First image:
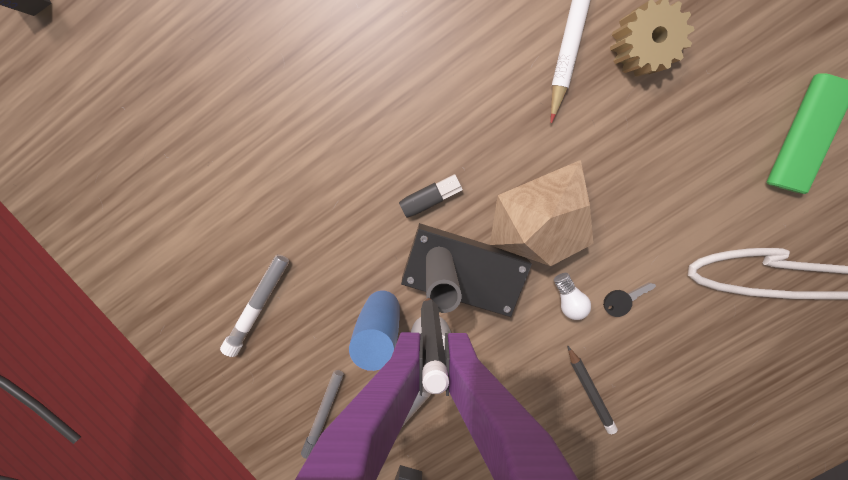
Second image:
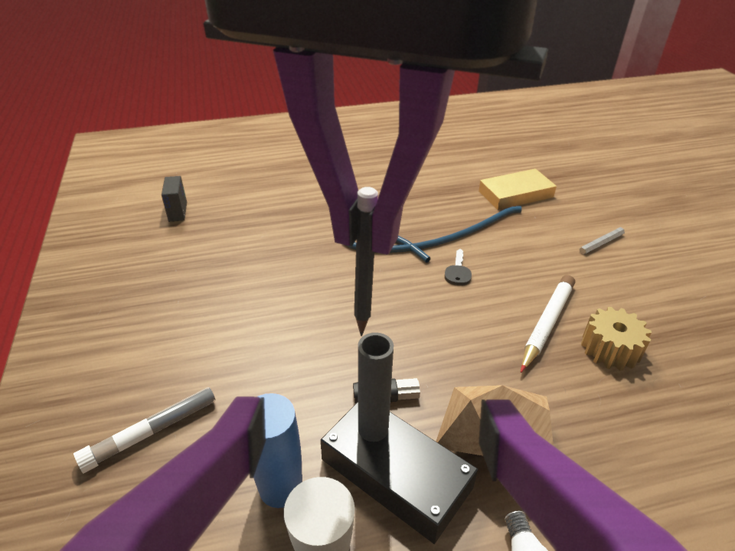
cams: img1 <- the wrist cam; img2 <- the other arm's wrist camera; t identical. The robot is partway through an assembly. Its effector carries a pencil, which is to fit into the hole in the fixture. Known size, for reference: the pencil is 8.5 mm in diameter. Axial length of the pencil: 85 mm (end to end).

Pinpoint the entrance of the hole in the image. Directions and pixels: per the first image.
(443, 296)
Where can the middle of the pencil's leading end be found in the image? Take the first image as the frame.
(428, 298)
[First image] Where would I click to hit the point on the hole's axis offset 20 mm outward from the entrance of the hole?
(445, 310)
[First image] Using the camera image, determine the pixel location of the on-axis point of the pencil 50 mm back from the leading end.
(431, 338)
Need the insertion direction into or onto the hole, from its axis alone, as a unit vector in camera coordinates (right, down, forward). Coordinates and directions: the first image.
[0.00, -0.22, 0.98]
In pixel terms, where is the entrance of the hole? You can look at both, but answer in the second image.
(375, 345)
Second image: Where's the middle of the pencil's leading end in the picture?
(361, 335)
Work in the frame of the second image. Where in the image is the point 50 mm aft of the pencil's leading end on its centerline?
(364, 258)
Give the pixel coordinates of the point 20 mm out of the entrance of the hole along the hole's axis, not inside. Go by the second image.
(376, 317)
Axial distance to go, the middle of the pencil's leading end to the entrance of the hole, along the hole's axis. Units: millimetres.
3.7 mm
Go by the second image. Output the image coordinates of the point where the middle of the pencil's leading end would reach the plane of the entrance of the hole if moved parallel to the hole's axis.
(361, 340)
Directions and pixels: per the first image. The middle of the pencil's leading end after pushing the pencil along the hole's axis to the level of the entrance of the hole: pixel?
(428, 295)
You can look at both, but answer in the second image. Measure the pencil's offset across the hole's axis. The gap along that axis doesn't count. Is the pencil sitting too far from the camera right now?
Yes
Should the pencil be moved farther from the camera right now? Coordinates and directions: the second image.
No
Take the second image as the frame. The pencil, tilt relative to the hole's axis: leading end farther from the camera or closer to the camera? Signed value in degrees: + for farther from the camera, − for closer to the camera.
-1
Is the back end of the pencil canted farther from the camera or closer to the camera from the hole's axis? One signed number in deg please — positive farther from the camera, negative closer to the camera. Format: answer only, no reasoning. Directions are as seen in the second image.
1
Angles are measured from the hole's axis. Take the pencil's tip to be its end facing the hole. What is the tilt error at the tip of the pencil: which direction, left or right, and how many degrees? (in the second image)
Left, 2°
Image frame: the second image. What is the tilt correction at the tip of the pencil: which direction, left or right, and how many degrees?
Right, 2°
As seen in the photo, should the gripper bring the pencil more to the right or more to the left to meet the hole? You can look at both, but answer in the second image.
It should bring it more to the right.
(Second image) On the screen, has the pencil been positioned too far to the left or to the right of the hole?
It has been positioned too far to the left.
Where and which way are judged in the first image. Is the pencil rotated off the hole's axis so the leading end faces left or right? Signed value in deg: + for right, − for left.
-1
